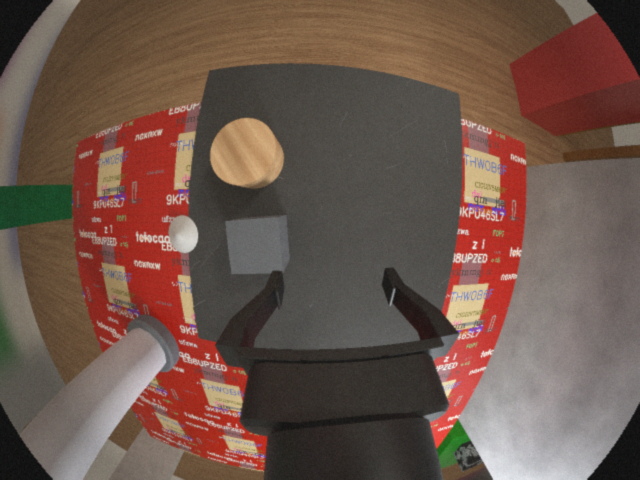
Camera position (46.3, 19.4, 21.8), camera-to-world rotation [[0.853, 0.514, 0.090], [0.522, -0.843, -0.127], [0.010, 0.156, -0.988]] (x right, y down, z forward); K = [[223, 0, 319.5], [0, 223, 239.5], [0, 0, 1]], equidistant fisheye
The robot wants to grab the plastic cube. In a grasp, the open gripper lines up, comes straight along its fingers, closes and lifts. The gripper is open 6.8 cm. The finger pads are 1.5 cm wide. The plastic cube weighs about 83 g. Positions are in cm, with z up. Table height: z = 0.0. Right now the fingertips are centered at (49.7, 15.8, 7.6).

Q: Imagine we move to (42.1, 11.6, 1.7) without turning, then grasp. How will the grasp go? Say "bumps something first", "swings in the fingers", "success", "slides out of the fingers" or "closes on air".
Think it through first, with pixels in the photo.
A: Open fingertips: (208, 253) and (272, 253)
Their height above the table: 1.7 cm
Way in: a finger hits the plastic cube at (267, 273).
Answer: bumps something first

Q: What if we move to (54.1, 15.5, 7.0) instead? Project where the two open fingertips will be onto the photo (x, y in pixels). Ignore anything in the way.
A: (334, 309) and (420, 303)

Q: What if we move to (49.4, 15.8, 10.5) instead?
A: (271, 293) and (392, 289)

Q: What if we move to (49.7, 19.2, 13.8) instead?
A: (303, 260) and (463, 254)

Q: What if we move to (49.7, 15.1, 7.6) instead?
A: (278, 287) and (377, 285)

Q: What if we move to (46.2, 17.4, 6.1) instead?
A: (254, 230) and (349, 228)

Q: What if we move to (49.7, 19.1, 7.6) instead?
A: (308, 237) and (409, 235)

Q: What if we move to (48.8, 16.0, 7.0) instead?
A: (275, 267) and (372, 265)

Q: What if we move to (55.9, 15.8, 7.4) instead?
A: (358, 319) and (439, 310)
